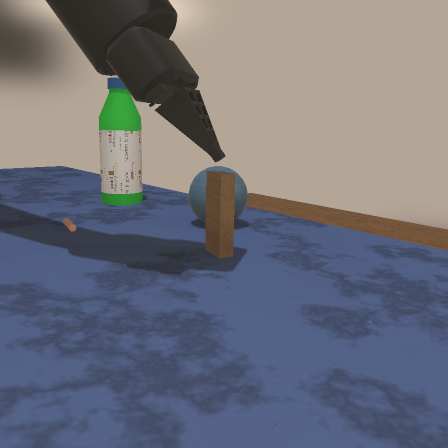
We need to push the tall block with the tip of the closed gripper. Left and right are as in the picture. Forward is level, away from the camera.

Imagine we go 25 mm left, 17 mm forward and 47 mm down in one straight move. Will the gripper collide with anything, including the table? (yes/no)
no
